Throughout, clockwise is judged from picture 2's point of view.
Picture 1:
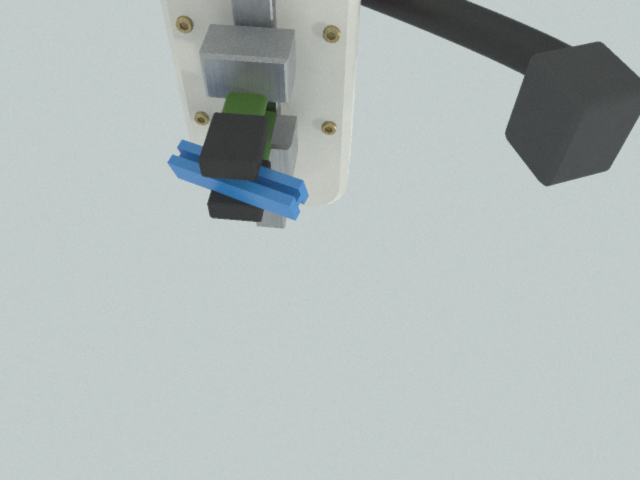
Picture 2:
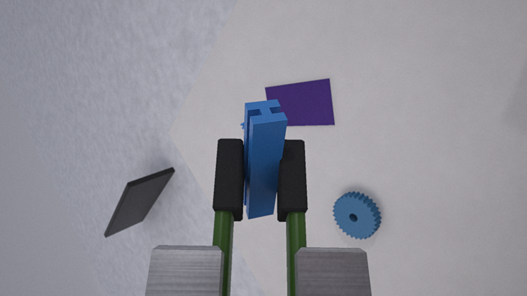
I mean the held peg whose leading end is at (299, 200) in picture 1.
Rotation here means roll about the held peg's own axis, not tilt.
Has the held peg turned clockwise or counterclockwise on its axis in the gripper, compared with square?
Counterclockwise
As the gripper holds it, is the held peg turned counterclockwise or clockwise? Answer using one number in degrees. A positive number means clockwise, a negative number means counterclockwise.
-16
